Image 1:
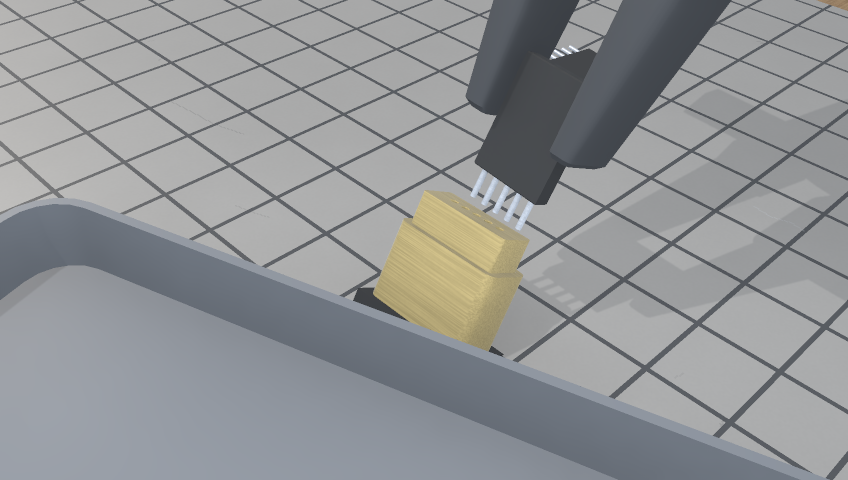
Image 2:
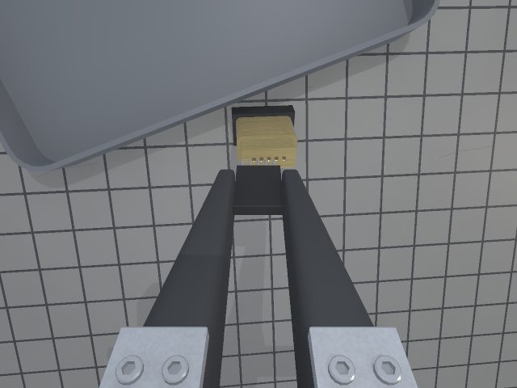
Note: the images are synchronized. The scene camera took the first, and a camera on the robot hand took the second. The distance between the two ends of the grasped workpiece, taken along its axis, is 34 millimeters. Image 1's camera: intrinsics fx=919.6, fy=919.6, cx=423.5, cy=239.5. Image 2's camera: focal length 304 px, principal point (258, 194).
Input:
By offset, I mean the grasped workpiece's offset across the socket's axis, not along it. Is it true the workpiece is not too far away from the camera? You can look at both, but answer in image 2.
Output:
Yes
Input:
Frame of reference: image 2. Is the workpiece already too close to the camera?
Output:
Yes
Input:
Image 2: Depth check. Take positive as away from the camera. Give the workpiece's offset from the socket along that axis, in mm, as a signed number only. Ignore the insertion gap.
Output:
-2
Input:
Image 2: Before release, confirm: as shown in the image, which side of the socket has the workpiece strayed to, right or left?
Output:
Left
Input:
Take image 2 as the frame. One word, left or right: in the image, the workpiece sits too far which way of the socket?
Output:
left
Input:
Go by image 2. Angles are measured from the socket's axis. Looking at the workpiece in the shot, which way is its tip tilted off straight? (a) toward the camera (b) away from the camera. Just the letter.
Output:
b
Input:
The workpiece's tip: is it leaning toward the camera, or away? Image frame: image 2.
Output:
away
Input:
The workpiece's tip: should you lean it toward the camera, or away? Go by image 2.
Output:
toward
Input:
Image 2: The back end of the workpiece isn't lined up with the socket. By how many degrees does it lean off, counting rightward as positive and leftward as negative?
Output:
-4°
